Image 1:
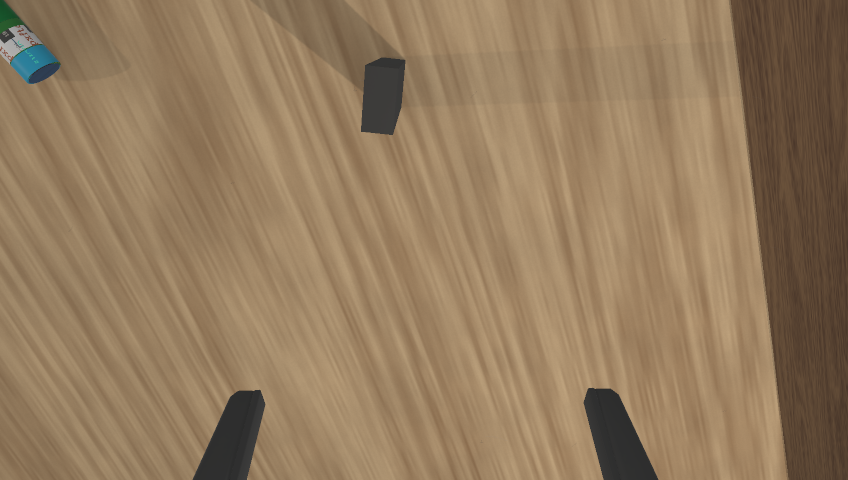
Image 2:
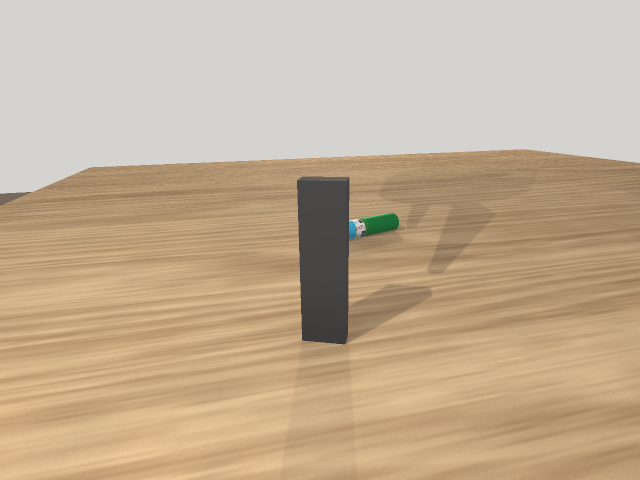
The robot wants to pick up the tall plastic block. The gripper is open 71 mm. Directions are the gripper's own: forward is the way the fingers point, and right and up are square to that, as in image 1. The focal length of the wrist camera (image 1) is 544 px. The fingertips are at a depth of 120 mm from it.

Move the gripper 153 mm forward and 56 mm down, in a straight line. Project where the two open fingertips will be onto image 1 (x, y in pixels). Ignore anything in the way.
[352, 195] and [494, 195]

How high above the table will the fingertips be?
32 mm

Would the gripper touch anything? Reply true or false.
false

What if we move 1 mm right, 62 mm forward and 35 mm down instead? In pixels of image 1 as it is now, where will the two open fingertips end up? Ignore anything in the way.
[326, 300] and [529, 298]

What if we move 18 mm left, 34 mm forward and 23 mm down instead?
[243, 344] and [483, 342]
